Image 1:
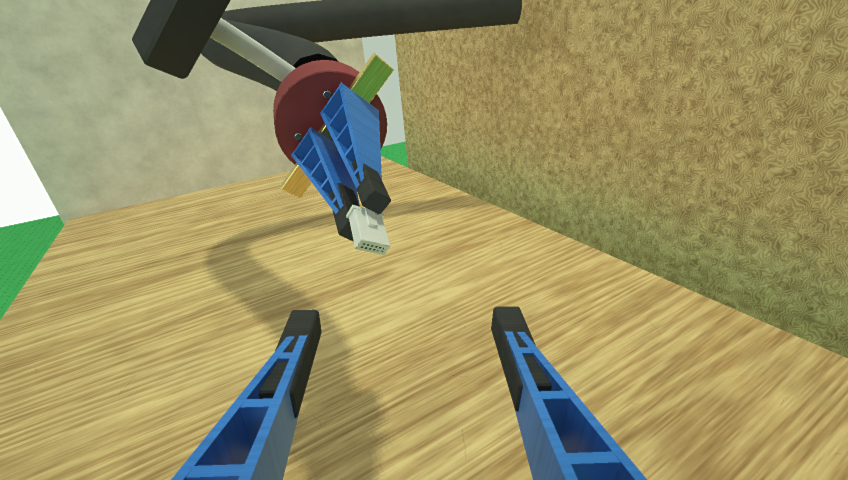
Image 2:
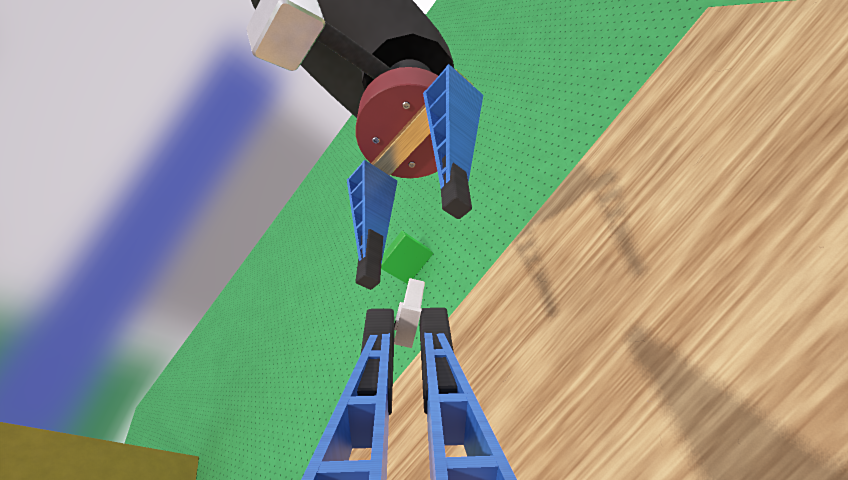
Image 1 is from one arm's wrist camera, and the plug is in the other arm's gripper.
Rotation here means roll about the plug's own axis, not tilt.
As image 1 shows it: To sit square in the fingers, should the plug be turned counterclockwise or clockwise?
clockwise
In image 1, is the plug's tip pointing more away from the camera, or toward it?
toward
